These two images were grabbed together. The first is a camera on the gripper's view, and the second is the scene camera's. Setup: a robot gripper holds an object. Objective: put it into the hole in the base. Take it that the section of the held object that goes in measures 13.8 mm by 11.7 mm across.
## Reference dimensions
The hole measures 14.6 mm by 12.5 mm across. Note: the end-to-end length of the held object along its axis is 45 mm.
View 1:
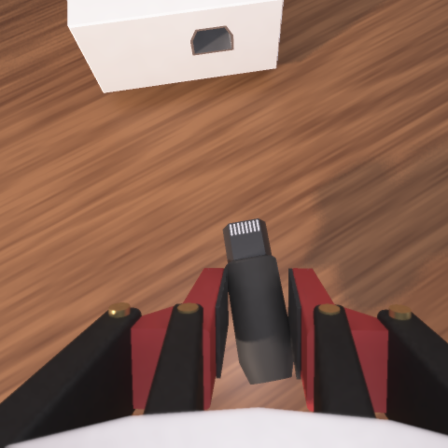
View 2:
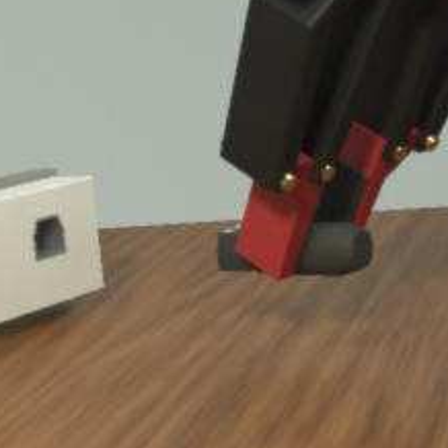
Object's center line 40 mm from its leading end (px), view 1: (267, 360)
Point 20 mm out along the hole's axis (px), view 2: (94, 237)
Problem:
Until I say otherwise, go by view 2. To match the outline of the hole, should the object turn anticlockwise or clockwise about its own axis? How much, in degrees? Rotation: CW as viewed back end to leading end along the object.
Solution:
Clockwise, 2°
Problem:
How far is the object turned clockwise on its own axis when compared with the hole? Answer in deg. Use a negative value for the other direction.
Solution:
-2
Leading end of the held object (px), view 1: (244, 225)
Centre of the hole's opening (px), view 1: (212, 40)
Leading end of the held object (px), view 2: (229, 247)
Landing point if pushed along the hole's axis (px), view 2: (49, 243)
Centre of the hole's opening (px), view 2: (49, 237)
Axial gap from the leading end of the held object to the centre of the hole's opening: 73.5 mm
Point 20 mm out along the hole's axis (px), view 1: (219, 83)
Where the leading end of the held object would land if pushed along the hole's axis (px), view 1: (212, 44)
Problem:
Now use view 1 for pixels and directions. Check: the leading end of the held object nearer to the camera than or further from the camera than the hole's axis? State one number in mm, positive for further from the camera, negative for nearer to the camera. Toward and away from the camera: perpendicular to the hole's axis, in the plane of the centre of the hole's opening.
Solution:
+2.3
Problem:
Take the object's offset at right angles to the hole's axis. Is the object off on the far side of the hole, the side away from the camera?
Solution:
Yes
